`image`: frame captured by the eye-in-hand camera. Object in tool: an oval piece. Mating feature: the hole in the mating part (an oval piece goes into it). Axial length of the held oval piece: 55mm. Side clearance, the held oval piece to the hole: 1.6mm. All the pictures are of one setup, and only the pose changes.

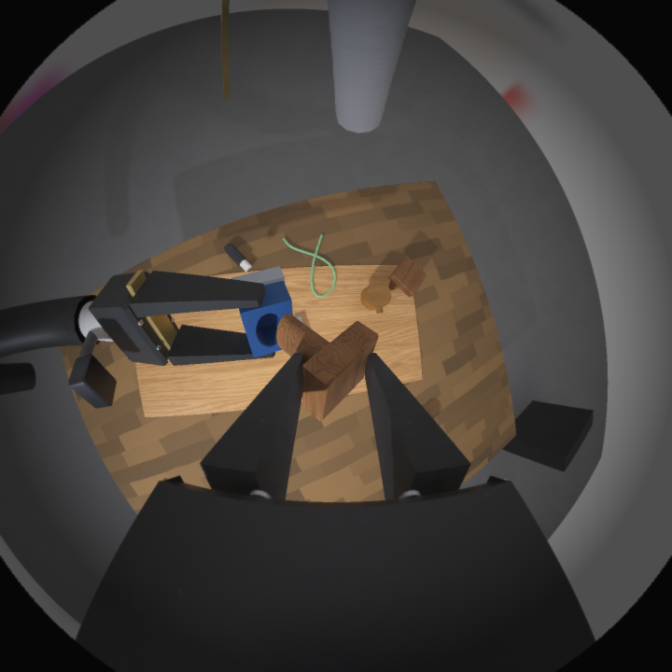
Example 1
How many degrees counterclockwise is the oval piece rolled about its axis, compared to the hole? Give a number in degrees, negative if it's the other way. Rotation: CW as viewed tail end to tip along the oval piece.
-4
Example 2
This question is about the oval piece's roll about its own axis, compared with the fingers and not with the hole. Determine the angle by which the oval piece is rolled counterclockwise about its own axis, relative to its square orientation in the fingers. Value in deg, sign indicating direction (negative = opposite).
-10
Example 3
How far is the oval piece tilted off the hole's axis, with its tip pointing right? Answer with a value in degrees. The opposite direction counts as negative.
-26
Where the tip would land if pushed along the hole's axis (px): (281, 318)
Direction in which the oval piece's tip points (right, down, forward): [-0.76, -0.54, 0.36]
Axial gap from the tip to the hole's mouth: 13 mm

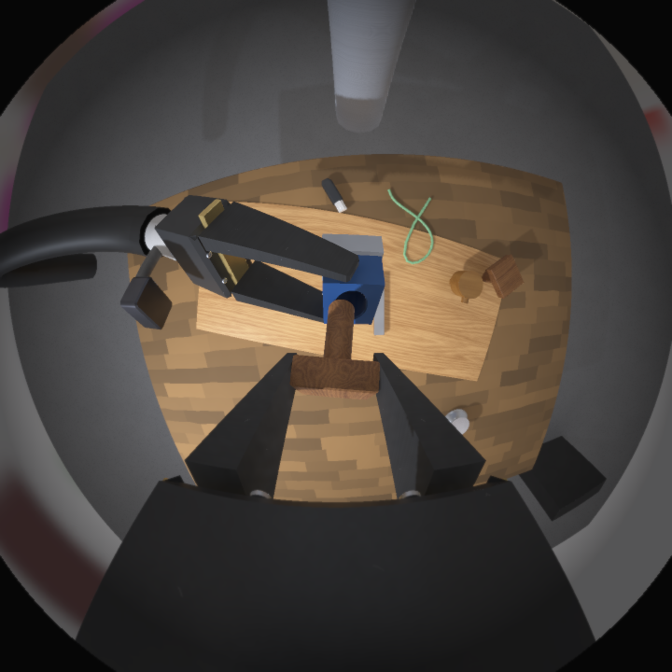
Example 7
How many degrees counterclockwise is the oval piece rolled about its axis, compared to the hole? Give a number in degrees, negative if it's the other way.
1
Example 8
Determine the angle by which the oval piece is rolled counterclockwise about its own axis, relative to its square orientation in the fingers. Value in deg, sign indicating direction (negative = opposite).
0
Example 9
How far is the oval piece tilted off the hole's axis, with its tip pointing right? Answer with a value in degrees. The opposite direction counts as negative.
5
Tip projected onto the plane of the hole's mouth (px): (341, 308)
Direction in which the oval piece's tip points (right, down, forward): [0.09, -0.94, 0.32]
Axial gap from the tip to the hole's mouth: 2 mm

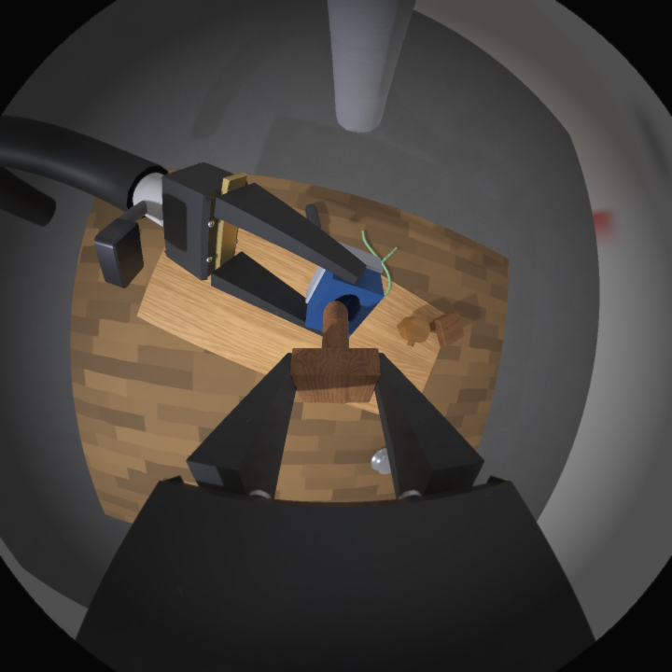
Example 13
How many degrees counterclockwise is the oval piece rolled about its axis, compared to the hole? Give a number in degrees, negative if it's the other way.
24
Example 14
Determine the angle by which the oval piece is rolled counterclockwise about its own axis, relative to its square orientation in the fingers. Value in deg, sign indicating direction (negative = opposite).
0
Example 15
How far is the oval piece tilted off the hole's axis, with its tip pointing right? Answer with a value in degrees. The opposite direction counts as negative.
0
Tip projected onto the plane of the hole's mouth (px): (335, 315)
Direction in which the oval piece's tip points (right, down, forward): [0.00, -0.85, 0.53]
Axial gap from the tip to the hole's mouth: 1 mm

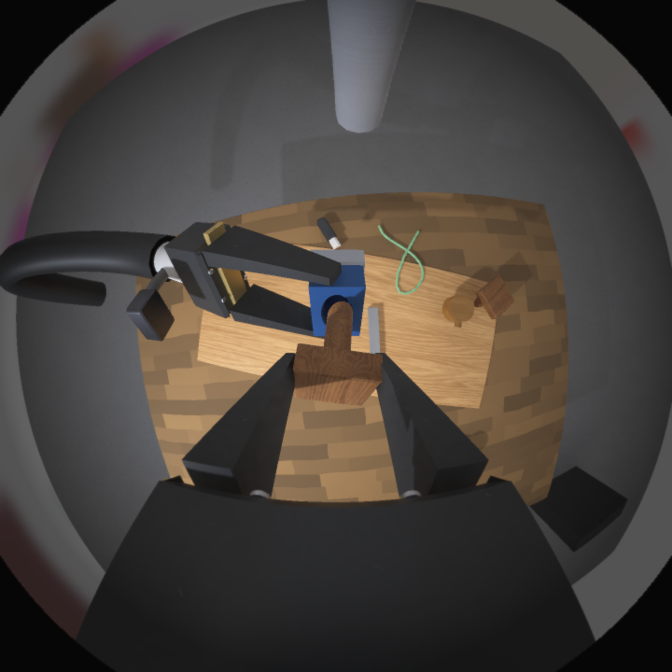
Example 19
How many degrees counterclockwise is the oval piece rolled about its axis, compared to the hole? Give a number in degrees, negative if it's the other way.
-8
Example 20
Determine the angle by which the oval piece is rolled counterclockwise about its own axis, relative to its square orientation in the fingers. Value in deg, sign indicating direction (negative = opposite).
-8
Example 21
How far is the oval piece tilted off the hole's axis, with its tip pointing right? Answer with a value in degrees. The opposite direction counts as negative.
5
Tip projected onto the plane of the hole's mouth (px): (339, 313)
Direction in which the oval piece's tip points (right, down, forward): [0.09, -0.85, 0.52]
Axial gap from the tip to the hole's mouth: 3 mm

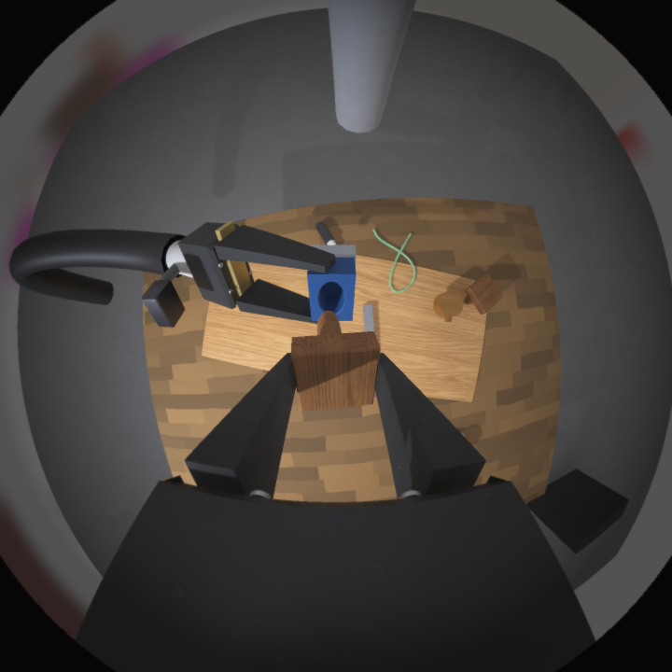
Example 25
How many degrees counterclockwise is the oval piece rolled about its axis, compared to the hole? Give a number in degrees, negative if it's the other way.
0
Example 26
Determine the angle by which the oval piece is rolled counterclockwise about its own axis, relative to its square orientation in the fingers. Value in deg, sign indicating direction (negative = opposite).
1
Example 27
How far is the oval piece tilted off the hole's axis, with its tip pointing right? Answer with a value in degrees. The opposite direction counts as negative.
-6
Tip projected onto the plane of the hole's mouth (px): (329, 302)
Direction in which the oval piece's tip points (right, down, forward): [-0.11, -0.57, 0.81]
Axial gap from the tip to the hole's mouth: 29 mm

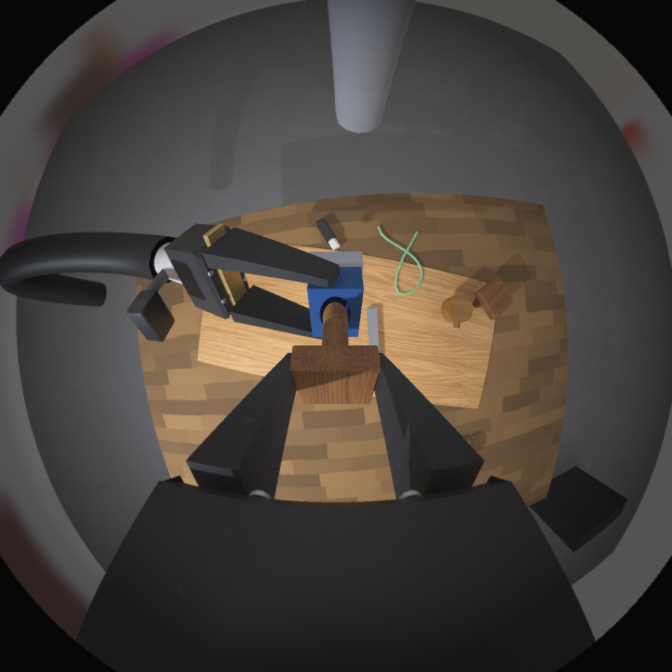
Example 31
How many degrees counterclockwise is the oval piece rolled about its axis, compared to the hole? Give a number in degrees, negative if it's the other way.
0
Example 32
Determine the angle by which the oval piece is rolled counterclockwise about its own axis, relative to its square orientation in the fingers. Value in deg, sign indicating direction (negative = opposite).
0
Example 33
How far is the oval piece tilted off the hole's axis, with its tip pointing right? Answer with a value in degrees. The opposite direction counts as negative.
0
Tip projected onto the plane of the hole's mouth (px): (335, 315)
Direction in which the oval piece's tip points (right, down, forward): [0.00, -0.81, 0.59]
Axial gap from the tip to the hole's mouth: 3 mm

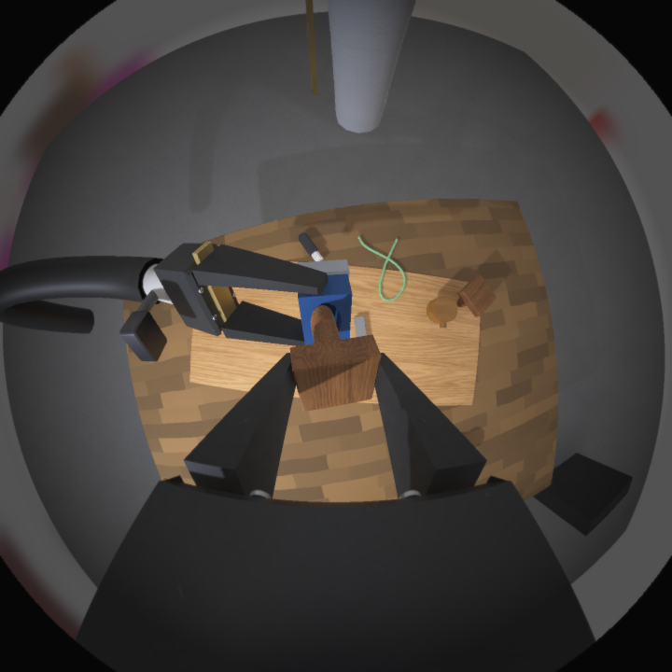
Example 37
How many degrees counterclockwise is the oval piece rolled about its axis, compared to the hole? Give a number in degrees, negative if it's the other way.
0
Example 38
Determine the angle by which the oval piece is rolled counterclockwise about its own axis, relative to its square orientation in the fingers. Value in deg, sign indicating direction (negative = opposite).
1
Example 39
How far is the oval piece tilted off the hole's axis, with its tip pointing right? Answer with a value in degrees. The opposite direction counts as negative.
-6
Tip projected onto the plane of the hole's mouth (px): (322, 319)
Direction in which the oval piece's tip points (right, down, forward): [-0.20, -0.72, 0.67]
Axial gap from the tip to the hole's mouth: 3 mm
